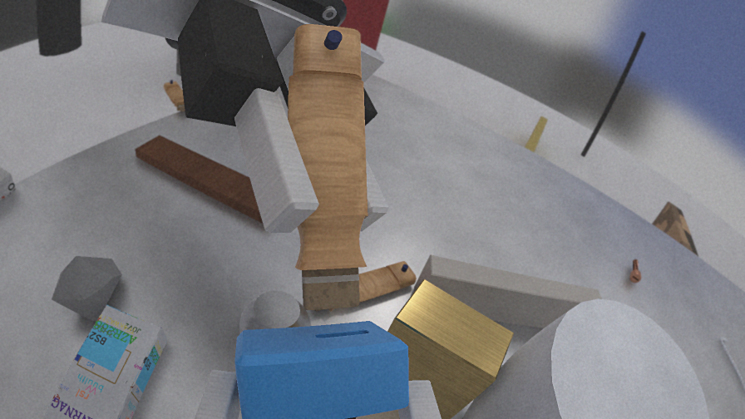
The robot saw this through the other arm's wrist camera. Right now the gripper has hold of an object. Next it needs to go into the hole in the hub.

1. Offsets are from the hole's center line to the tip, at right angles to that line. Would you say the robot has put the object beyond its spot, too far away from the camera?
No
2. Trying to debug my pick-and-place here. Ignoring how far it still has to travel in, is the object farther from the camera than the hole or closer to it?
Closer
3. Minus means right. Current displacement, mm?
2 mm
